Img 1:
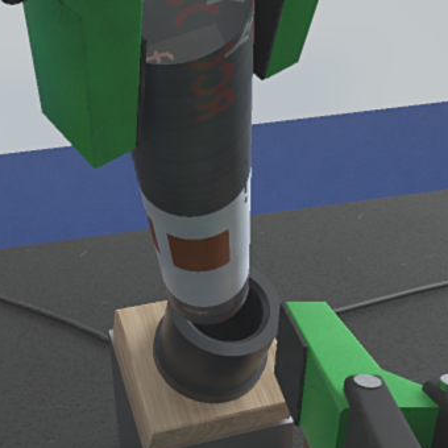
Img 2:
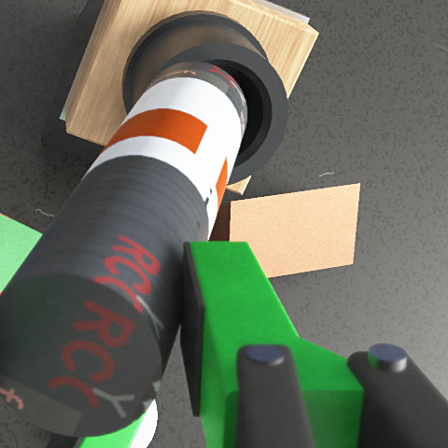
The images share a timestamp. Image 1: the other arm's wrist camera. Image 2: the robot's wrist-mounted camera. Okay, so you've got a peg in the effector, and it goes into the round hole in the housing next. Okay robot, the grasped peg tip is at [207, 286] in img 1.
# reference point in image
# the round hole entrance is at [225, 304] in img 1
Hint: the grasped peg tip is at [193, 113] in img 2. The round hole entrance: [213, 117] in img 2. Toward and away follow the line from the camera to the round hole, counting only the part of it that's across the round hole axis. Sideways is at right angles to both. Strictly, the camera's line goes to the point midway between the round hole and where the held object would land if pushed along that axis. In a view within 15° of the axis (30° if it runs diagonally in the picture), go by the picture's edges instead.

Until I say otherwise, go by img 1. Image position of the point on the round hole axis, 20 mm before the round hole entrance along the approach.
[237, 273]
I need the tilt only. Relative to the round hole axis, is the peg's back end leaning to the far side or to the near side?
near side
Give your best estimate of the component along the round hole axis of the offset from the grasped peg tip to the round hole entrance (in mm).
12 mm
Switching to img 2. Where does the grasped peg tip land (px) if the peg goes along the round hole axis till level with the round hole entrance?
[187, 101]
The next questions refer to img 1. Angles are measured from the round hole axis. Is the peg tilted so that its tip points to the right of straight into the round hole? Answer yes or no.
yes
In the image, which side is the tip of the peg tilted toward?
Right
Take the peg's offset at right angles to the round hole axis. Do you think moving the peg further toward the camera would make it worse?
Yes
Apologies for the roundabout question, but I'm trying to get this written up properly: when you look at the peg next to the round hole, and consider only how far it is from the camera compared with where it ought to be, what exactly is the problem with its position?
It's too close to the camera
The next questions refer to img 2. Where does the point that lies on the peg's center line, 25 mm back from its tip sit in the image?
[178, 143]
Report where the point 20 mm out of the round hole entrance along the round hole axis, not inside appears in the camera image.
[226, 139]
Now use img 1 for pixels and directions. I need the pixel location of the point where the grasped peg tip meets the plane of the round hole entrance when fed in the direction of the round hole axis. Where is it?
[201, 305]
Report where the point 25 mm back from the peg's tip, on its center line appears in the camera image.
[203, 255]
